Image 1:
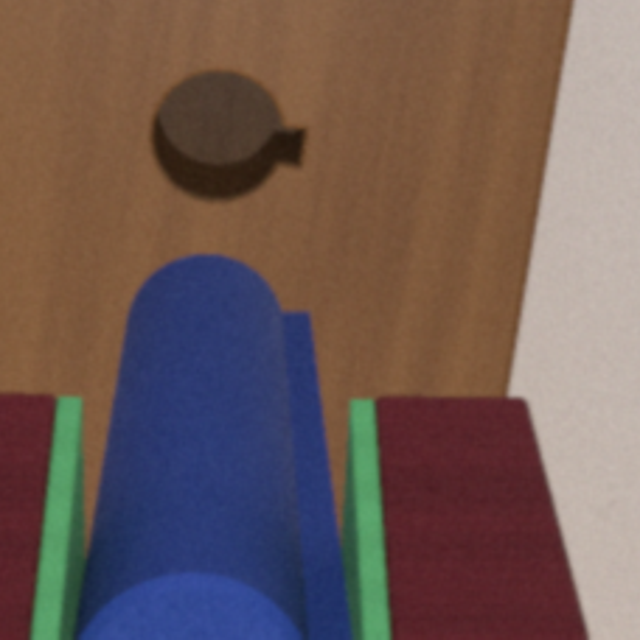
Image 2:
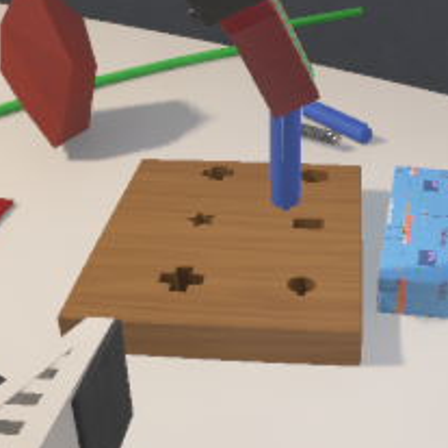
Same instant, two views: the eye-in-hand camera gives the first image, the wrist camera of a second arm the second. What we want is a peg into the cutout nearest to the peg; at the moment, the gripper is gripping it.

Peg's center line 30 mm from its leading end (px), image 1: (196, 546)
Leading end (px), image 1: (205, 328)
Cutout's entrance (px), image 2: (301, 284)
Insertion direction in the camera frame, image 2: [-0.02, 0.87, 0.50]
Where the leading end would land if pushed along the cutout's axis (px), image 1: (210, 206)
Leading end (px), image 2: (285, 201)
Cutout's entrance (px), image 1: (218, 135)
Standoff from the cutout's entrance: 28.2 mm
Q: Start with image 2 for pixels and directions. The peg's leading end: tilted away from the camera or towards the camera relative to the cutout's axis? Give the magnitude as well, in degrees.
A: 0°
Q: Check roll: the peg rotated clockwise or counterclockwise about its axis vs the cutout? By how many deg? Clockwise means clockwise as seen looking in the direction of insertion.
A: Counterclockwise, 8°
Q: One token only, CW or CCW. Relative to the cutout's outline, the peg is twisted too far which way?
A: CCW
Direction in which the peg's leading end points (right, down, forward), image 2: [-0.02, 0.87, 0.50]
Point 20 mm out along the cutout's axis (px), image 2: (302, 226)
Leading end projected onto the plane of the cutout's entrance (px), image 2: (285, 283)
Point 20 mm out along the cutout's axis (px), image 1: (216, 204)
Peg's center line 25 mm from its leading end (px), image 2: (285, 120)
